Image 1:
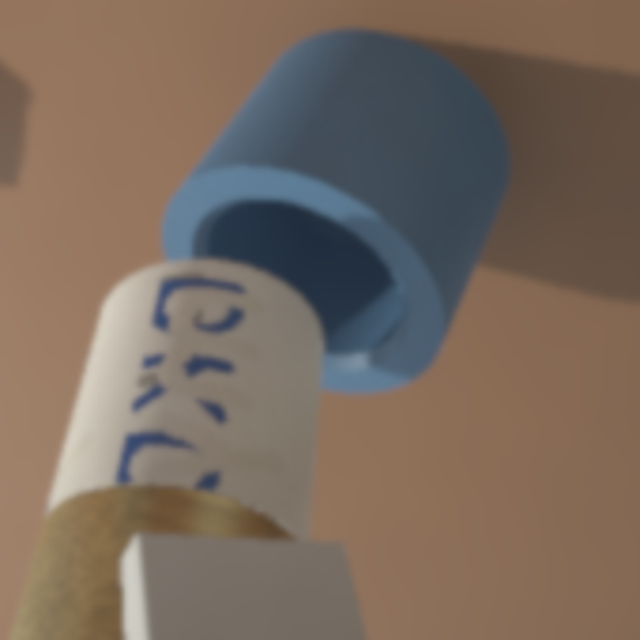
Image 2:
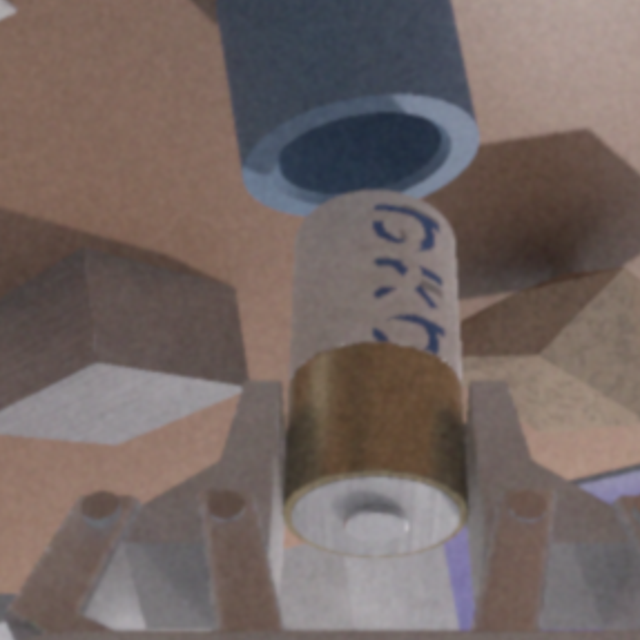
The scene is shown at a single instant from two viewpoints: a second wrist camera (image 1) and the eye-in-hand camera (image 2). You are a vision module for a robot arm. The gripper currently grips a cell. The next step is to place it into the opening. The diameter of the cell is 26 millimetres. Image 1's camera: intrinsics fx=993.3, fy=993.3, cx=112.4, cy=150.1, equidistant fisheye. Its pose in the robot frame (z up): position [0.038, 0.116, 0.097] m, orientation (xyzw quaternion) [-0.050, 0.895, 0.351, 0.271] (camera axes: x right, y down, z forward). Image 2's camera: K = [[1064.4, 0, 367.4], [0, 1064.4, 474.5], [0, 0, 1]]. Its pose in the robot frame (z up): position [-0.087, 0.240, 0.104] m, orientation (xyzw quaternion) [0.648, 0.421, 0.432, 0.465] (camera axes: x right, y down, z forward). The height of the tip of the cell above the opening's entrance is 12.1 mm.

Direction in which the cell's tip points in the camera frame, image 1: [0.19, -0.61, 0.77]
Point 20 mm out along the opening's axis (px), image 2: (382, 279)
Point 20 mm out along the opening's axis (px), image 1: (222, 412)
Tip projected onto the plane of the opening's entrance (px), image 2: (362, 178)
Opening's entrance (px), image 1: (296, 289)
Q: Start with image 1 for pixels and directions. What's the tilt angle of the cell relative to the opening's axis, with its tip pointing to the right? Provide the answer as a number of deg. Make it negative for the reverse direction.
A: -18
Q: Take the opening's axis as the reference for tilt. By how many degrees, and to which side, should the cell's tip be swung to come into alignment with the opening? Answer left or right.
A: 18 degrees, right
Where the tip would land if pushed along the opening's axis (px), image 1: (256, 267)
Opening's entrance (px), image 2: (361, 162)
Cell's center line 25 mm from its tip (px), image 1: (179, 521)
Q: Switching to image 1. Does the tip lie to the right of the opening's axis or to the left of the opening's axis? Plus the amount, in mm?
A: Left, 5.7 mm
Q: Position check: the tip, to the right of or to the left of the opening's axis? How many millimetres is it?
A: Left, 5.7 mm
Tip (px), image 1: (211, 337)
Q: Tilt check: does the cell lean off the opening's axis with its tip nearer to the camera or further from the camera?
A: Further
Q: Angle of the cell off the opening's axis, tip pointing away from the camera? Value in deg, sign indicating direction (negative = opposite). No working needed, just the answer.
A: +11
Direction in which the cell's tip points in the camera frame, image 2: [0.00, -0.86, 0.50]
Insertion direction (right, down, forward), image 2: [-0.17, -0.97, 0.19]
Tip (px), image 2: (374, 246)
